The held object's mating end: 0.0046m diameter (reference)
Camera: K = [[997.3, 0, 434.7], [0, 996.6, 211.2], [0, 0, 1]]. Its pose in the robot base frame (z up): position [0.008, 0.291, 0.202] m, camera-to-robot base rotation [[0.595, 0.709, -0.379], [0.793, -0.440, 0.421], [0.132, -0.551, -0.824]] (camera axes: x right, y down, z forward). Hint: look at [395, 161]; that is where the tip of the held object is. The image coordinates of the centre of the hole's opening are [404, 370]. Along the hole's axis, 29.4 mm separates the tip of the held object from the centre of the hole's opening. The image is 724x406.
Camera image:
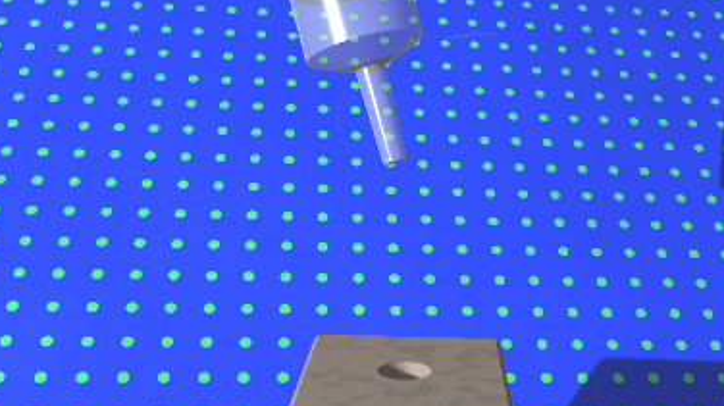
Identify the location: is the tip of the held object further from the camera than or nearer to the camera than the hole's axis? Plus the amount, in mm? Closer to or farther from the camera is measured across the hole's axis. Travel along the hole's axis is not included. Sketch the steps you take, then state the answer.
Tip at [395, 161], hole at [404, 370]
Gap along the axis ≈ 29.4 mm
Pushed straight in, it lands at [391, 348]
Its miss has a component of 21.8 px further from the camera
Scale that way ≈ 2.19 px/mm
Offset = 21.8 / 2.19 = 10.0 mm
So: 10.0 mm further
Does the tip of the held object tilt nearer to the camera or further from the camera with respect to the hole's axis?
nearer
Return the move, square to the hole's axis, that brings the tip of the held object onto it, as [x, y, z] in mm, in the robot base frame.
[6.4, -3.1, 7.2]
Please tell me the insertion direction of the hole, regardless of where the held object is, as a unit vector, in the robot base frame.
[0.61, -0.38, -0.70]
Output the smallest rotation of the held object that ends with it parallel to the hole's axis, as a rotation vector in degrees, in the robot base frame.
[0, 19, -10]
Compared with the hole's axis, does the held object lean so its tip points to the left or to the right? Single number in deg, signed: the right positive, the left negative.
+16
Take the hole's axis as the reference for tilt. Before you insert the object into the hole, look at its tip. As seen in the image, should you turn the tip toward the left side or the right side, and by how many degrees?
The left side, 16 degrees
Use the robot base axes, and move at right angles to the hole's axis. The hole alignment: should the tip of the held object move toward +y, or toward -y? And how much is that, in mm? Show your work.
Move to the right ≈ 2.0 mm, along [0.60, 0.80, 0.09]
Move further from the camera ≈ -9.9 mm, along [-0.52, 0.47, -0.71]
y: 2.0 × 0.8 + -9.9 × 0.47 = -3.1 mm
So: 3.1 mm -y
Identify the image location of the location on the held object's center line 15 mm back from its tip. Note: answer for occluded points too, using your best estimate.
[369, 66]
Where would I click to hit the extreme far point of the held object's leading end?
[396, 162]
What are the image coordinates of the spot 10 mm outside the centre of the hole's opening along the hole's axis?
[406, 304]
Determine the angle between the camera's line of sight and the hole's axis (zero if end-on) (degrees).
70
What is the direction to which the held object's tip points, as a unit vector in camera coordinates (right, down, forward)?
[0.26, 0.96, -0.05]
